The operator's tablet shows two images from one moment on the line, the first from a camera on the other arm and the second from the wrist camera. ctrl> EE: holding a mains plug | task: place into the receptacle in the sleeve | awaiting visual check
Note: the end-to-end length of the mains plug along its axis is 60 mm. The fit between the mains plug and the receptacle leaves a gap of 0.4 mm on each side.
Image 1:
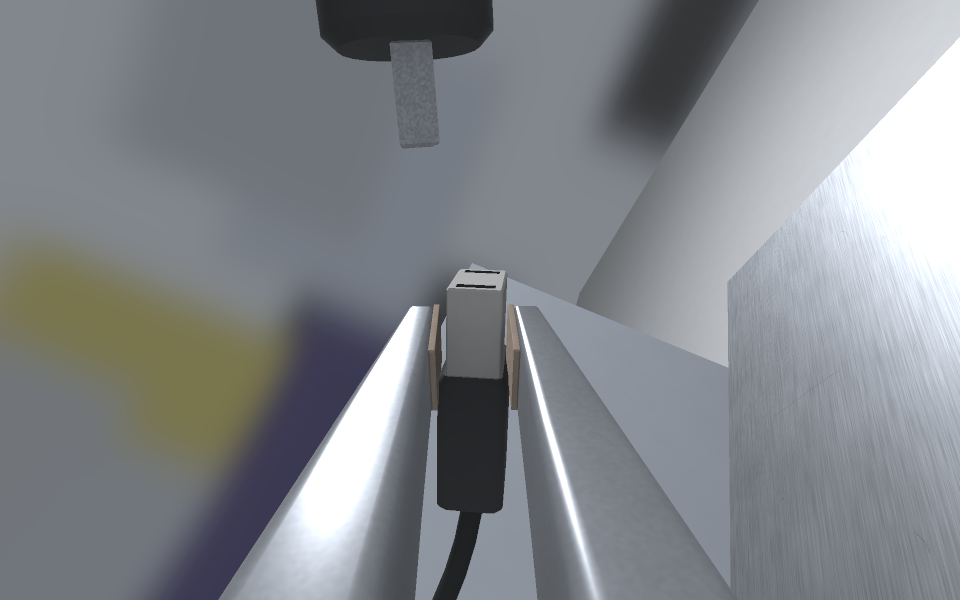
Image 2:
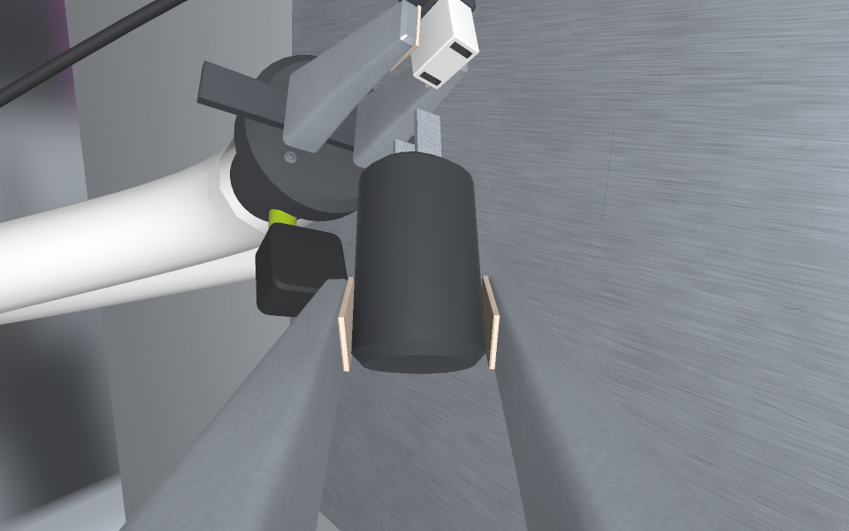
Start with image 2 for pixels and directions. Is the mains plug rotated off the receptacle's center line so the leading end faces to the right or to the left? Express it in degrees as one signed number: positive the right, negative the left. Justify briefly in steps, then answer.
Leading end at [415, 128]
50 mm back along its center line: [418, 317]
If it were straight, that would be at [438, 318]
The difference has a component of 18.4 px to the left
At about 4.62 px/mm, that's 18.4 / 4.62 = 4.0 mm
Its rear end leans asin(4.0 / 50) = 5° that way, so its leading end points to the right
So: 5
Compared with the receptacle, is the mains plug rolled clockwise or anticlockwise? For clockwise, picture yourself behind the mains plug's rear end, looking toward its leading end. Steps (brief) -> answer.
Across its leading end, its midline runs from [404, 124] to [426, 132]
Matched to the receptacle, that would run from [406, 123] to [424, 133]
So it's rolled about 13° anticlockwise
So: Anticlockwise
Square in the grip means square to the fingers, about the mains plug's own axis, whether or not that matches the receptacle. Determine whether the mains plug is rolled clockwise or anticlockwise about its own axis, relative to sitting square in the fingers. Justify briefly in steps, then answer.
Across its leading end, its midline runs from [404, 124] to [426, 132]
Square in the fingers, that would run from [403, 128] to [427, 128]
So it's rolled about 27° clockwise
So: Clockwise
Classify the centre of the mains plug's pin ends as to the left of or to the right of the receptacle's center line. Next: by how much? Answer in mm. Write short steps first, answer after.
Leading end at [415, 128], receptacle at [445, 65]
Gap along the axis ≈ 23.6 mm
Pushed straight in, it lands at [407, 57]
Its miss has a component of 36.9 px to the left
Scale that way ≈ 3.59 px/mm
Offset = 36.9 / 3.59 = 10.3 mm
So: 10.3 mm left
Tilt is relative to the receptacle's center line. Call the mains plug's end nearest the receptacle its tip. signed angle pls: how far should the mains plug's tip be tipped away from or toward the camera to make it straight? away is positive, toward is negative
-3°
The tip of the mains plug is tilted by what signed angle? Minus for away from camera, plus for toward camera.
-3°
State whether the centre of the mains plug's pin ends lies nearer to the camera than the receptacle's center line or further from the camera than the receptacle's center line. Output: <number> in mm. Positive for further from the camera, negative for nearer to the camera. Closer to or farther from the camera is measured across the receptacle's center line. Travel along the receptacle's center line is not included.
-5.0
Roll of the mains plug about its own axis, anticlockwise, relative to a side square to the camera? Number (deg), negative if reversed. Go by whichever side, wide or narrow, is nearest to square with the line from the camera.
-27
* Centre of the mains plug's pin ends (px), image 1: [418, 146]
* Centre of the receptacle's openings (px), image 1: [479, 278]
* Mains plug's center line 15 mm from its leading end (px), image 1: [410, 51]
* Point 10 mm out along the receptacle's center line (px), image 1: [480, 225]
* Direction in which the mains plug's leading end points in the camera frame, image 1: [0.06, 0.96, 0.28]
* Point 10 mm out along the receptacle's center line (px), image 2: [449, 93]
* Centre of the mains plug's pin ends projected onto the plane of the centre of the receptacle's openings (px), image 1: [419, 280]
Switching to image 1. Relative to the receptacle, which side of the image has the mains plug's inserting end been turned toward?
Right
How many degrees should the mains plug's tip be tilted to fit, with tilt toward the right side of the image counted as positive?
-5°
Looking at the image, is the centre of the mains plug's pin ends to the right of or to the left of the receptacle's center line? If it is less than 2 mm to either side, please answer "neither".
Left
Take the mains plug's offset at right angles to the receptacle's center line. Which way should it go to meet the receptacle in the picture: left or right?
Right
